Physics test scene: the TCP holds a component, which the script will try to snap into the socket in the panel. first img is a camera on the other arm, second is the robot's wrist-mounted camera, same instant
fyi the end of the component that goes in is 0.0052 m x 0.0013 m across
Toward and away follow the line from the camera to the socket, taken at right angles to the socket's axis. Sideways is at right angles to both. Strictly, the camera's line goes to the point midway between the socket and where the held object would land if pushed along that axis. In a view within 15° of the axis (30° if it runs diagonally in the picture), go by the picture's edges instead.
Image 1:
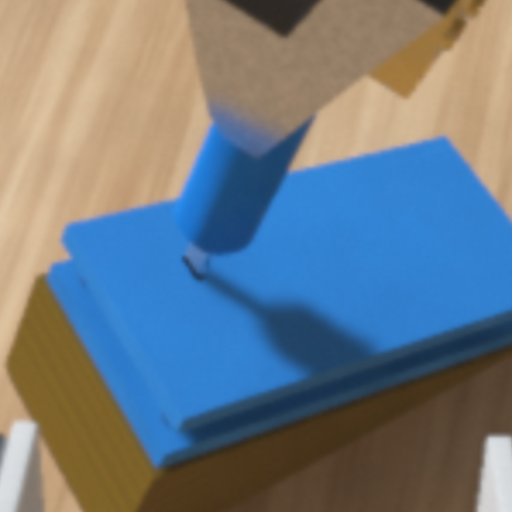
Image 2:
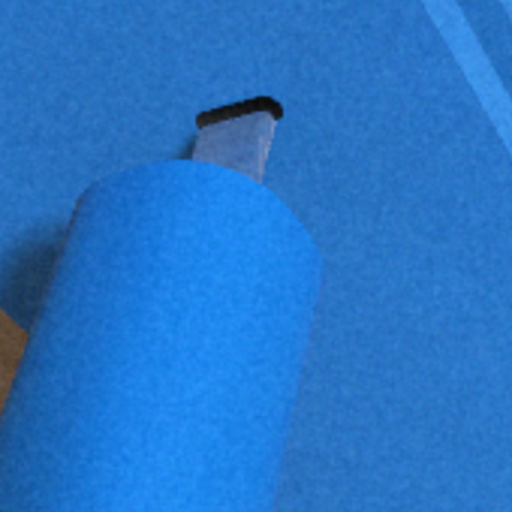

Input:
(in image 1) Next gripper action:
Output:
It's lined up and straight, so slide it straight in.

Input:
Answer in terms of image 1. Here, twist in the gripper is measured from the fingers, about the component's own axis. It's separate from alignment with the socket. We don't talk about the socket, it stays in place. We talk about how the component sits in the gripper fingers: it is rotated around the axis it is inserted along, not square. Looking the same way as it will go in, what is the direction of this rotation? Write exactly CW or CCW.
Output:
CW

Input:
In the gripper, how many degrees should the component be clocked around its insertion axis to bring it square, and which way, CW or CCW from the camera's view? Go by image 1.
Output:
30° CCW
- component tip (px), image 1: (194, 263)
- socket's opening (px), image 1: (193, 268)
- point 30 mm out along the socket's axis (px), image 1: (250, 149)
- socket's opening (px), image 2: (239, 116)
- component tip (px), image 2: (237, 126)
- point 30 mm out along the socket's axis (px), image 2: (128, 506)
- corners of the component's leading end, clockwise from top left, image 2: (195, 128), (268, 108), (279, 124), (208, 144)
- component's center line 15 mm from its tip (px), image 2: (187, 304)
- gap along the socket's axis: 1.1 mm
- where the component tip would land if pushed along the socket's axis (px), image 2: (240, 115)
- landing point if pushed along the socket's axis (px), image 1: (192, 267)
